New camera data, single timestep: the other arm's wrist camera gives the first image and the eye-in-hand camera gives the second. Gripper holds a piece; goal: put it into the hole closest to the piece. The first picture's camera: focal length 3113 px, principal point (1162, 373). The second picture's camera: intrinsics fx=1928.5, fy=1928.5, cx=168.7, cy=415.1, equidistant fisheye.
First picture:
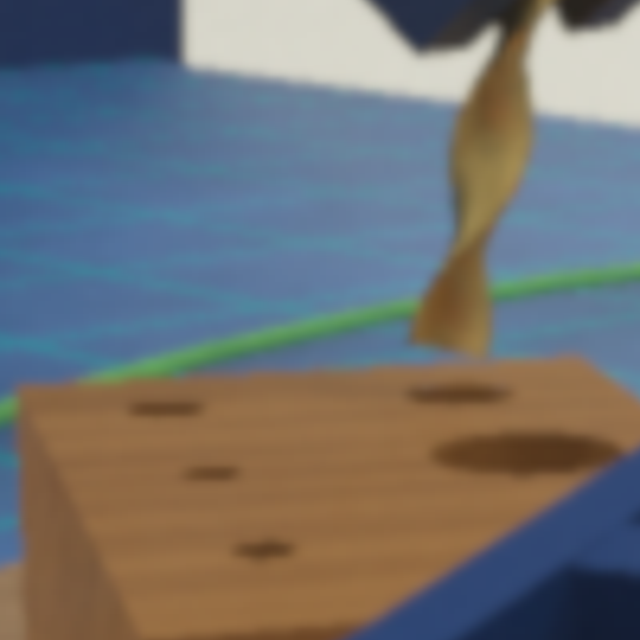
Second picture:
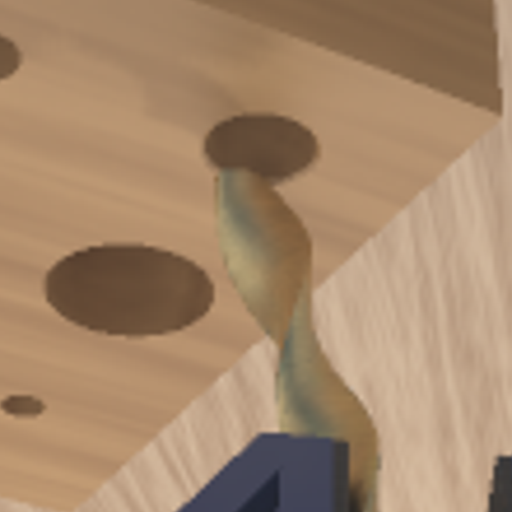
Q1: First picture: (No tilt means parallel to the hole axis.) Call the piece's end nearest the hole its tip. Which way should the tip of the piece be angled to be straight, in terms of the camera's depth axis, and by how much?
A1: Away from the camera, 11°

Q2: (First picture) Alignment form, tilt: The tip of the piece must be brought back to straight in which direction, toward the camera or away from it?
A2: The tip must be brought back 11° away from the camera.

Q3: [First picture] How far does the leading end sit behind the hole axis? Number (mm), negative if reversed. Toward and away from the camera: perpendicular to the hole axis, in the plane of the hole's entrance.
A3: 0

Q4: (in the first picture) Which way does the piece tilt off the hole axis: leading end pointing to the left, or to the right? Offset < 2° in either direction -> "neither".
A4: Left

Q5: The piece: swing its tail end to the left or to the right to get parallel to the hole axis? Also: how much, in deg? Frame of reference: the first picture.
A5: Left, 12°
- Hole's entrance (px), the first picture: (459, 393)
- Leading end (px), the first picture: (447, 352)
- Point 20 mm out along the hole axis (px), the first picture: (456, 124)
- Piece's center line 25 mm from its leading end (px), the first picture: (517, 21)
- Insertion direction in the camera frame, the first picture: [-0.03, 0.98, 0.19]
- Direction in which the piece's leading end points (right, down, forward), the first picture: [-0.20, 0.98, -0.03]
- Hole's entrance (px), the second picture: (260, 150)
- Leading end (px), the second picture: (245, 186)
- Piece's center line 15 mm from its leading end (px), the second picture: (307, 371)
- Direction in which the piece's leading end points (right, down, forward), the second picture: [-0.24, -0.85, 0.47]
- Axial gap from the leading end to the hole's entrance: 3 mm
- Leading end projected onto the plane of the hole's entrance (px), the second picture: (246, 148)
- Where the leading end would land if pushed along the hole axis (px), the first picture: (447, 394)

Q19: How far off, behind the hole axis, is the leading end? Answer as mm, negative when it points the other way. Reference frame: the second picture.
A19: 0

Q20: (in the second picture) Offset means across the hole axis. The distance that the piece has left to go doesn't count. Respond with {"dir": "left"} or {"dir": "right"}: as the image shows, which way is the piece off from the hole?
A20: {"dir": "left"}

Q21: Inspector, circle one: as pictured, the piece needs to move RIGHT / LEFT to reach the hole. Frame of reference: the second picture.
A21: Right
